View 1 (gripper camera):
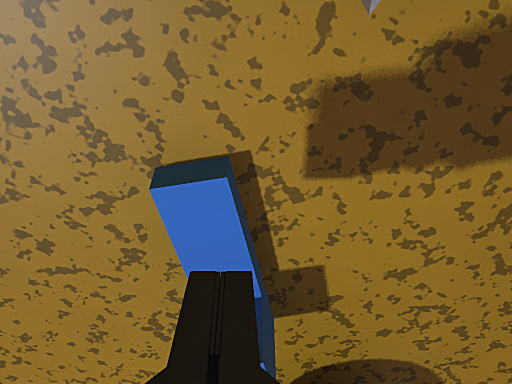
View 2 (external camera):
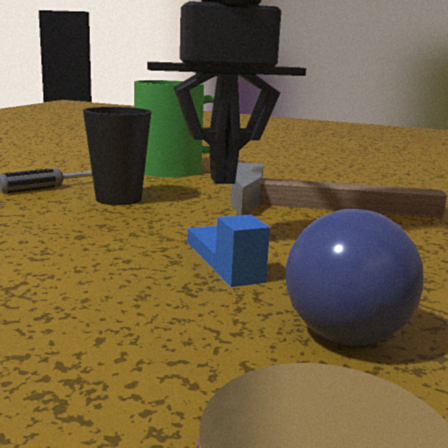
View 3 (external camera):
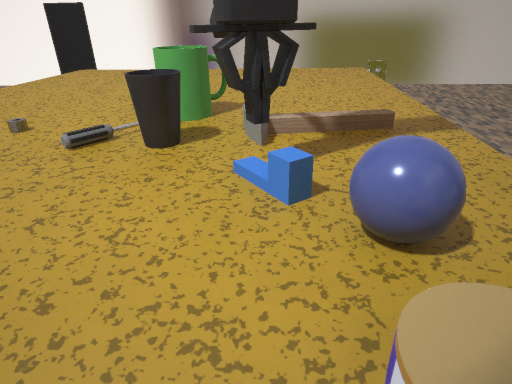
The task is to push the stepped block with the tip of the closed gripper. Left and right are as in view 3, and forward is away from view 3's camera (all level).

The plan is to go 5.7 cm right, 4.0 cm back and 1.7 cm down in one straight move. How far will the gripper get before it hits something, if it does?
All the way
